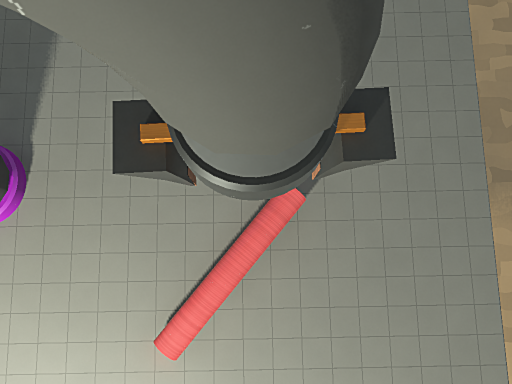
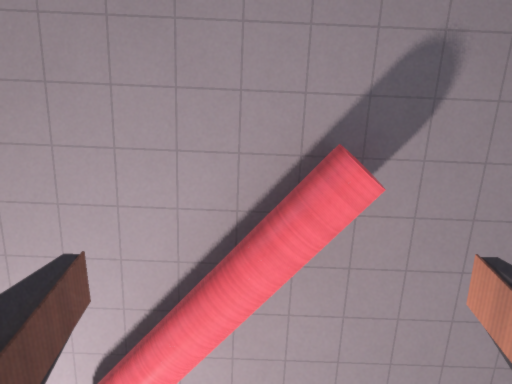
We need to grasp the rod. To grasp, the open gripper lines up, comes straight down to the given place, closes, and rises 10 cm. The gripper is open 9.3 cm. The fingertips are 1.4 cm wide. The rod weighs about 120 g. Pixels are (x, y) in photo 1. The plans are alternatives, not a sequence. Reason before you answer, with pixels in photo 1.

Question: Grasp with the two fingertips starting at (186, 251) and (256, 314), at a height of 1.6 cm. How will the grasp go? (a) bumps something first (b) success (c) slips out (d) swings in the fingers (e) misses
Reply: Way in: clear.
The fingers overlap it by 1.3 cm from their tips.
Width at the pads: 2.8 cm
Once gripped, the pads press on it about 5° from head-on.
Weight: about 120 g
Center of mass: (231, 268), 1.8 cm horizontally from the middle of where it's gripped
The pads can hold that.
Answer: b

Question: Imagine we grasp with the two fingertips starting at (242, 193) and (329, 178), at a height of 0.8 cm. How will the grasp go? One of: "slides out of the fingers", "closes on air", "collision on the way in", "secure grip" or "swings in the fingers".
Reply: Way in: clear.
The fingers overlap it by 2.1 cm from their tips.
They meet a corner or a slope.
That's too steep for friction to hold.
Answer: slides out of the fingers
